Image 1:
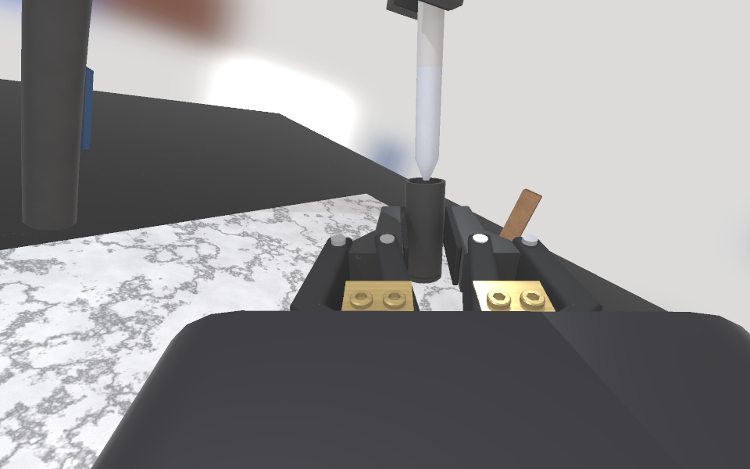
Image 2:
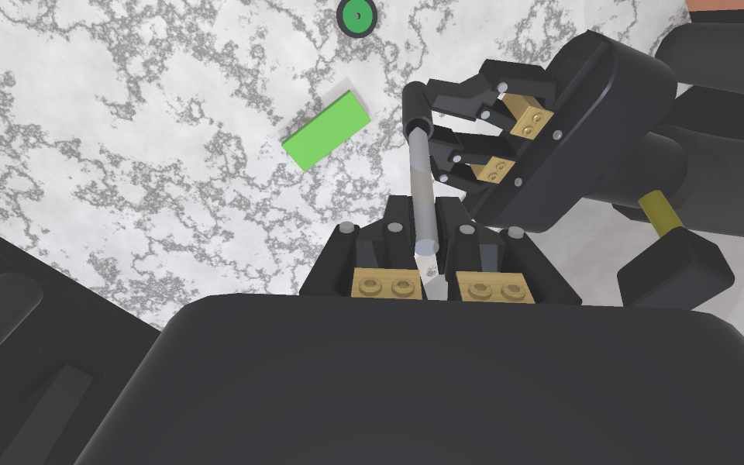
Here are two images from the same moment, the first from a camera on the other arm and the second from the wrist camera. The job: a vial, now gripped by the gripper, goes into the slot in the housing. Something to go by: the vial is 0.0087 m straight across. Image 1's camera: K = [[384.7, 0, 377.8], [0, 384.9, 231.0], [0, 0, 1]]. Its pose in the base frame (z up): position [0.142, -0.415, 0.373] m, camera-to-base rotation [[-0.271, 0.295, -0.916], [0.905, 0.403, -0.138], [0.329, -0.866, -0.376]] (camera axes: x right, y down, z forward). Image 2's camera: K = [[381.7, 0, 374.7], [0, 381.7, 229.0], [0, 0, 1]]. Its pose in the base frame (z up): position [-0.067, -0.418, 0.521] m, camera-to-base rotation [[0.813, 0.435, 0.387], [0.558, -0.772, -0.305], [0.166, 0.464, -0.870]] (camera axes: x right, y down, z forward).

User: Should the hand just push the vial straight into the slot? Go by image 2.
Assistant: Yes. It's lined up and straight, so guide it straight in.
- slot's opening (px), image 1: (425, 180)
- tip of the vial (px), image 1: (426, 180)
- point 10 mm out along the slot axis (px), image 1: (425, 153)
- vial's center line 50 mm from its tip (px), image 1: (430, 31)
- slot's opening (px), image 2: (418, 129)
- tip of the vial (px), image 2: (417, 129)
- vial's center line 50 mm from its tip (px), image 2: (422, 195)
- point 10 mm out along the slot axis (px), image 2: (418, 141)
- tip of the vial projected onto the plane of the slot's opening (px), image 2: (417, 128)
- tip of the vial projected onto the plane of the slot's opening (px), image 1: (426, 180)
